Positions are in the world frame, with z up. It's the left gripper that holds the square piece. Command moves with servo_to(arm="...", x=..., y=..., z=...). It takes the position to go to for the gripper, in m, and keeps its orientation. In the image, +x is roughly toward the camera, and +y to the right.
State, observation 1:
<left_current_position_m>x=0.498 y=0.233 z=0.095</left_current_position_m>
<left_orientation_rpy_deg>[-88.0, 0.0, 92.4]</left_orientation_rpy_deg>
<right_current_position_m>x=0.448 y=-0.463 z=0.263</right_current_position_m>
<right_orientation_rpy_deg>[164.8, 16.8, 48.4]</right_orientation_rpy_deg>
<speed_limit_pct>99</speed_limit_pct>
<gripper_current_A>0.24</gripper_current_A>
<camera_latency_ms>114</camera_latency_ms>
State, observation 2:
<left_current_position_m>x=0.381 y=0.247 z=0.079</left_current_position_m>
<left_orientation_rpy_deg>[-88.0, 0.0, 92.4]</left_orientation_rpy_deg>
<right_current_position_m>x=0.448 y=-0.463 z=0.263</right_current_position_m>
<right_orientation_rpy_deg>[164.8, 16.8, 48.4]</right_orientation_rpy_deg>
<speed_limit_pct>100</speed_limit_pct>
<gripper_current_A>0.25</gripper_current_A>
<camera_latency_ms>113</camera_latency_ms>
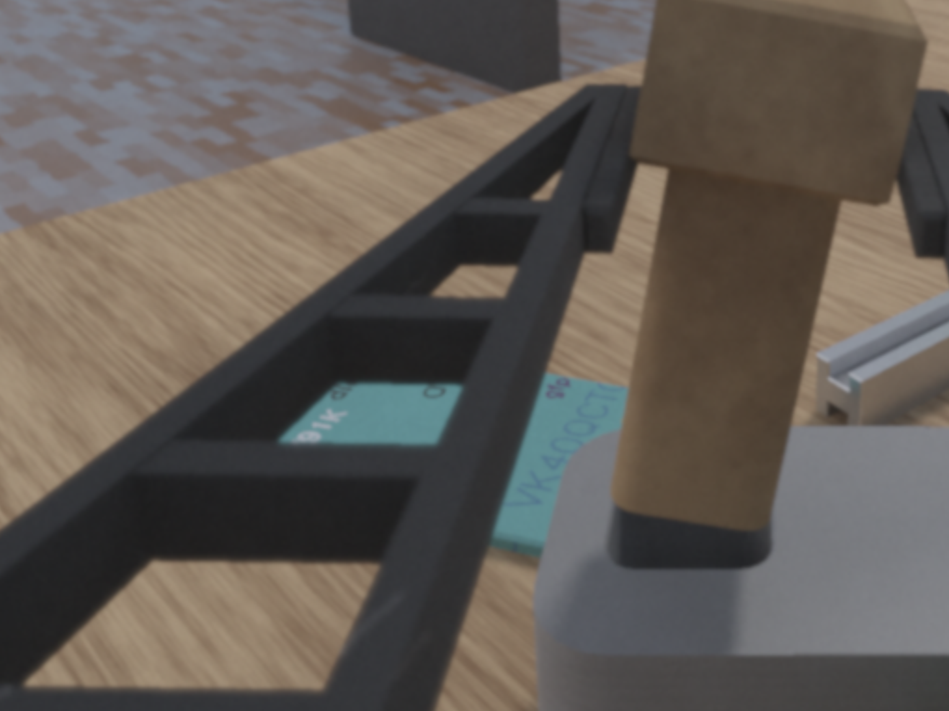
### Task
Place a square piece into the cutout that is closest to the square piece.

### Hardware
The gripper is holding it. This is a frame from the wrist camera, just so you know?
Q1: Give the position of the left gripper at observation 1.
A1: x=0.498 y=0.233 z=0.095
